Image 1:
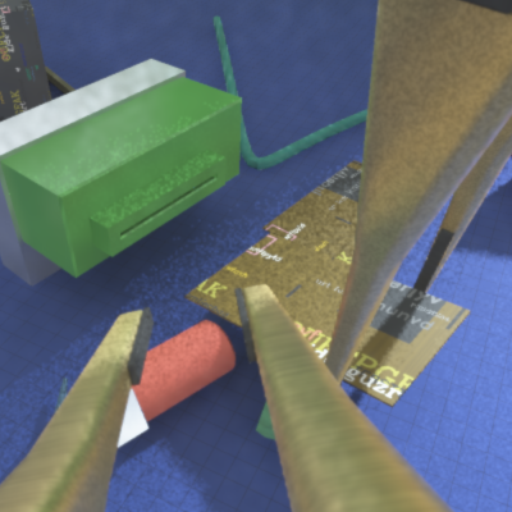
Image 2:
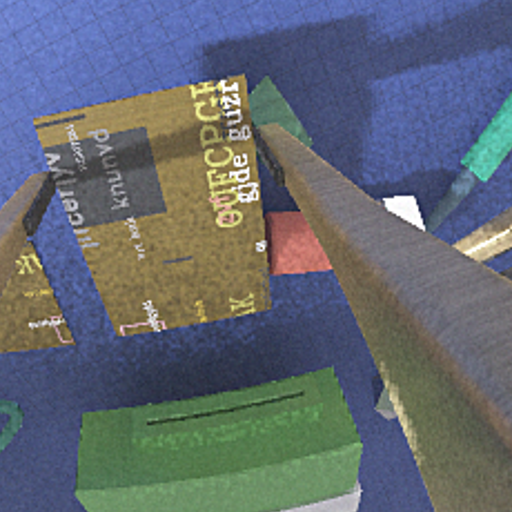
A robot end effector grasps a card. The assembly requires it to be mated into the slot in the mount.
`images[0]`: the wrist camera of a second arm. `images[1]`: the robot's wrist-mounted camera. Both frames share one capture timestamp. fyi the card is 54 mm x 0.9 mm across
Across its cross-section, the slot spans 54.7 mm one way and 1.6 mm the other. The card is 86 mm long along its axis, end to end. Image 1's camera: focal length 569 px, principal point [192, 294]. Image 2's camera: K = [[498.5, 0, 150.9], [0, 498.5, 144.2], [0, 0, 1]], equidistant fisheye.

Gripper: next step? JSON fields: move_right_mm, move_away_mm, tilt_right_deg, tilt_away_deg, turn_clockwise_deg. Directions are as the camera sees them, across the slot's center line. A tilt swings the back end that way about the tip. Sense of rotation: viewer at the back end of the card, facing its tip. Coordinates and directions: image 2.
{"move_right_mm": 3.7, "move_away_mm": -19.4, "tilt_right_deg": 0, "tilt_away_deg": 6, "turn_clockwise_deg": -1}
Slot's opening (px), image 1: [172, 204]
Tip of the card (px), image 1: [230, 263]
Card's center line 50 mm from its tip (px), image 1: [336, 311]
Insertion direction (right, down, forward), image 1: [-0.73, -0.45, 0.51]
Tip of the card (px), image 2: [194, 323]
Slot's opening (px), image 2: [225, 409]
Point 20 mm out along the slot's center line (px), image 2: [217, 375]
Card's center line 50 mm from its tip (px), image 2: [165, 211]
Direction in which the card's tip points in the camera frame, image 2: [0.21, 0.85, 0.48]
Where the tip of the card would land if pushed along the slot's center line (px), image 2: [206, 372]
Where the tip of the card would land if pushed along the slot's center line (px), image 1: [182, 236]
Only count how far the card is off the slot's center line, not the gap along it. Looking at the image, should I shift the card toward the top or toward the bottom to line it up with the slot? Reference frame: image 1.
Shift it toward the top of the image.
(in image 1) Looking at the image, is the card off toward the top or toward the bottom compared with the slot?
It's off toward the bottom of the image.
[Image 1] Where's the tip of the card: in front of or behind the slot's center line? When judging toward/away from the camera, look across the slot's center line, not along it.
Behind
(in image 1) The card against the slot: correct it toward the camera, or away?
toward the camera
